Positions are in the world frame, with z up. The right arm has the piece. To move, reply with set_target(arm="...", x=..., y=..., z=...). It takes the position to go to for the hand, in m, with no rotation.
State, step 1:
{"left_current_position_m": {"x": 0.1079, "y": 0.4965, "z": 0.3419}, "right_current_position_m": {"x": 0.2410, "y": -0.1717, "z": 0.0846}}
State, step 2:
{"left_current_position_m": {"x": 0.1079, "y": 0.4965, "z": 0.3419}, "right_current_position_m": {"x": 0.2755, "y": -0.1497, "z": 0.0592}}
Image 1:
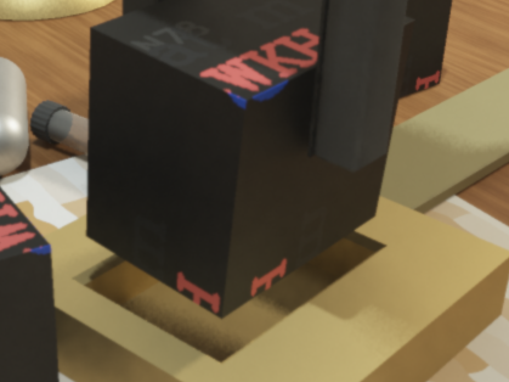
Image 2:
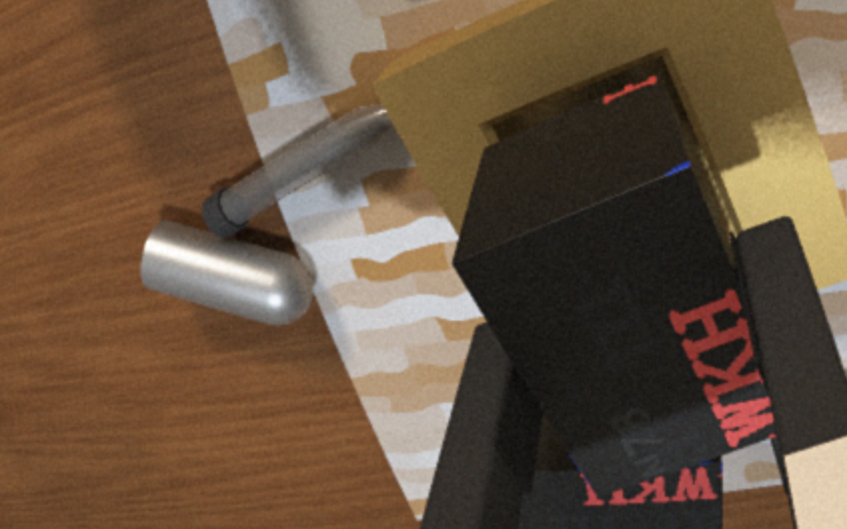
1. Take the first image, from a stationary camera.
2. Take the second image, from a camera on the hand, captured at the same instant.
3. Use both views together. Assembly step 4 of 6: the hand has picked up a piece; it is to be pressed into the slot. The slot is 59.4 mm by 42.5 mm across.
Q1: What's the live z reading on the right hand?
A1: 0.0592
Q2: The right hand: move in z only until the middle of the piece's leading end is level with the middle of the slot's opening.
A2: set_target(arm="right", x=0.2755, y=-0.1497, z=0.0496)
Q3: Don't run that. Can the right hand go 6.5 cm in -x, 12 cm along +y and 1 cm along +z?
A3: set_target(arm="right", x=0.2105, y=-0.0297, z=0.0692)
